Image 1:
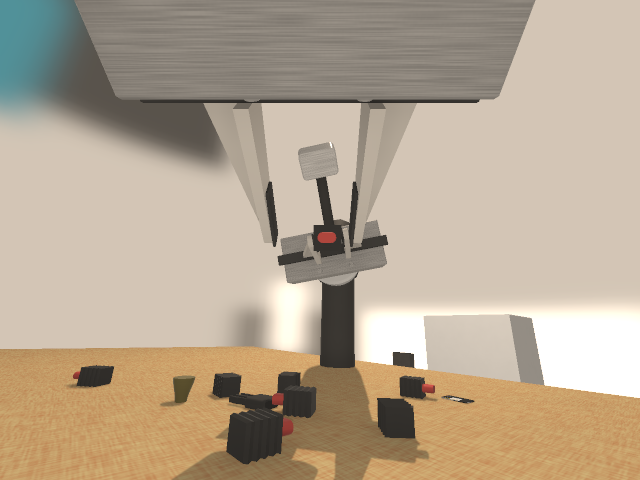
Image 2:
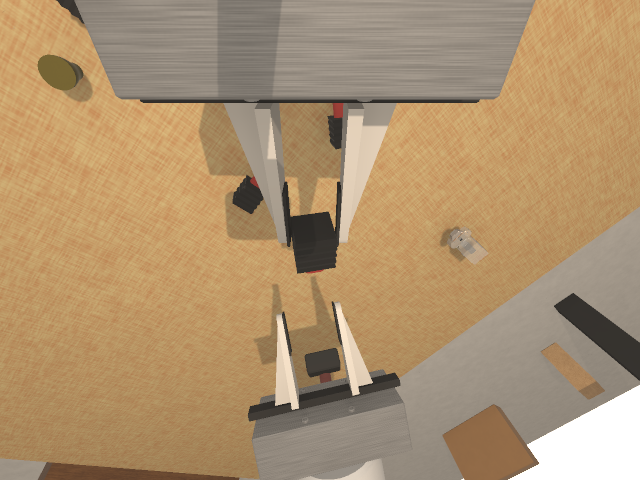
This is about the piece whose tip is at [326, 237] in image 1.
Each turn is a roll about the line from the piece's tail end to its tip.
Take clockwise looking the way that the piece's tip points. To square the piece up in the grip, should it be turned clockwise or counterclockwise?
Clockwise
